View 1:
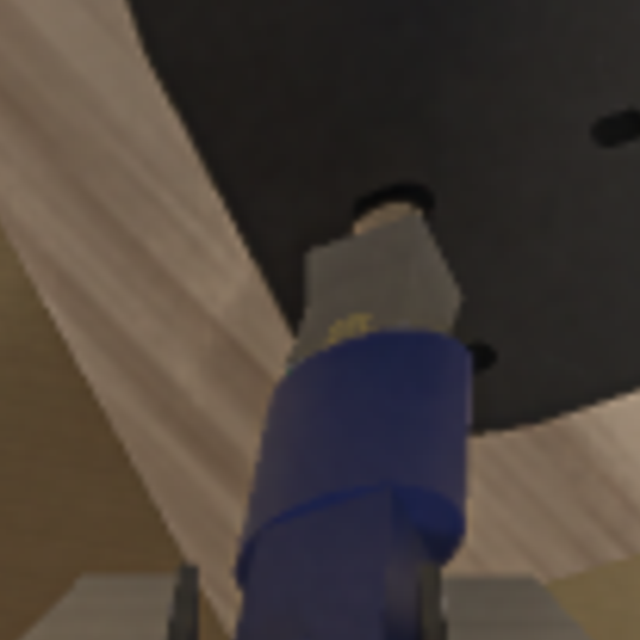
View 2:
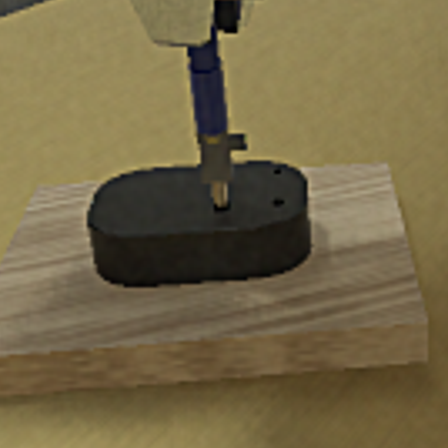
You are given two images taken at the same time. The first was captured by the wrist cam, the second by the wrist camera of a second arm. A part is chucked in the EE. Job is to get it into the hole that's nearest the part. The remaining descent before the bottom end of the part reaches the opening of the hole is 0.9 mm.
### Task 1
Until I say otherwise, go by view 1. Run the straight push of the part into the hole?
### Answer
Yes. It's lined up and straight, so guide it straight in.
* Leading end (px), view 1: (391, 218)
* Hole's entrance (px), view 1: (393, 210)
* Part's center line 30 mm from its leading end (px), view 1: (348, 553)
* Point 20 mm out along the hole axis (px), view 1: (366, 409)
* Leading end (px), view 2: (221, 202)
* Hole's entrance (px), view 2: (221, 206)
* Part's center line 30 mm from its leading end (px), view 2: (205, 63)
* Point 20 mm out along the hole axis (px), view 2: (211, 116)
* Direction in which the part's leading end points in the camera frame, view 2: [0.04, 0.89, 0.46]
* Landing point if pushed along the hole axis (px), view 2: (221, 206)
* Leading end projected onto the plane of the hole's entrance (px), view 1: (392, 210)
